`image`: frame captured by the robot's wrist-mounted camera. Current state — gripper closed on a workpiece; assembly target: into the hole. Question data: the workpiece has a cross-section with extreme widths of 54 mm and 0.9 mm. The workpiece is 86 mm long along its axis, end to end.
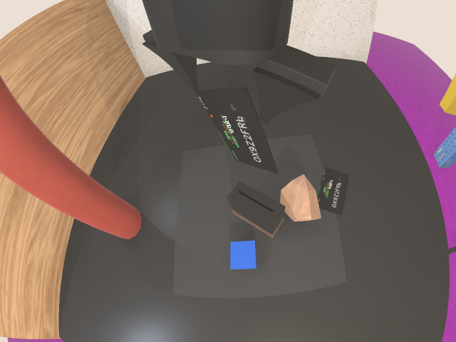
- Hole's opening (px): (255, 201)
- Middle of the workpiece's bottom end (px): (254, 166)
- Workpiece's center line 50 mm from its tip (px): (236, 126)
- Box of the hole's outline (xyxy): [238, 190, 273, 212]
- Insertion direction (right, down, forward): [0.19, 0.51, 0.84]
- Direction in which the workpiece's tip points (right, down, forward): [0.40, 0.62, 0.67]
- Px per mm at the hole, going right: 0.7
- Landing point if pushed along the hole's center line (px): (258, 196)

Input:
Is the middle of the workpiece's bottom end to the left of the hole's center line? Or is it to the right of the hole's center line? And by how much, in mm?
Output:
Right, 5.6 mm

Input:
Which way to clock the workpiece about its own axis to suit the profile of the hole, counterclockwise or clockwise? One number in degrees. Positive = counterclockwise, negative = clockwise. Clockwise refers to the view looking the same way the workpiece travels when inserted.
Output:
0.0

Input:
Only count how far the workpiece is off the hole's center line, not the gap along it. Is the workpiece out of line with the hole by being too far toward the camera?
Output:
No

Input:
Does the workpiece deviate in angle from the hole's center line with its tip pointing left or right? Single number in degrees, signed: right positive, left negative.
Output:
11.6

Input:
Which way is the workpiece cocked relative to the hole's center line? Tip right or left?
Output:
Right

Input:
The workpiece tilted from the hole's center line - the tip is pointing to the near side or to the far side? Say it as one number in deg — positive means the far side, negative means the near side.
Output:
-11.9

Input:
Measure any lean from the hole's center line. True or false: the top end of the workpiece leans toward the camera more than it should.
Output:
False
